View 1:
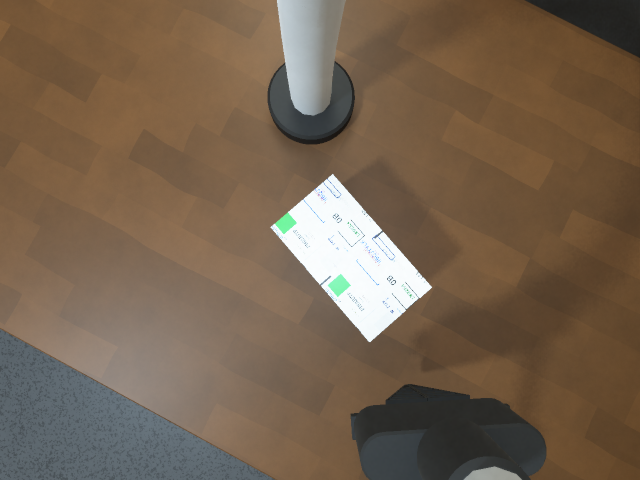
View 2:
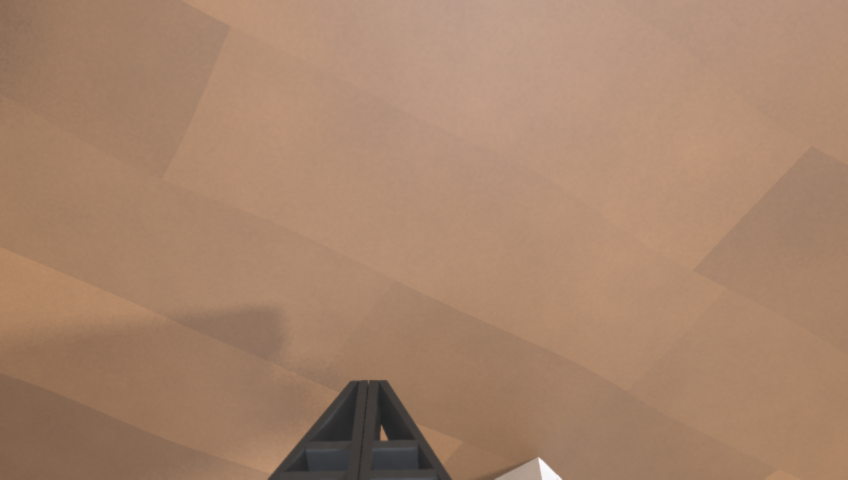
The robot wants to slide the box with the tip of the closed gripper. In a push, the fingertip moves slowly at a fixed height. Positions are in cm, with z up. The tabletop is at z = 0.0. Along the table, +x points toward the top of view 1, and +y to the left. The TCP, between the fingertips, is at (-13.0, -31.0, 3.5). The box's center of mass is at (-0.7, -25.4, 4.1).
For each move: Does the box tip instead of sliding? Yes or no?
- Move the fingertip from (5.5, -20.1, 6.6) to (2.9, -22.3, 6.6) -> No
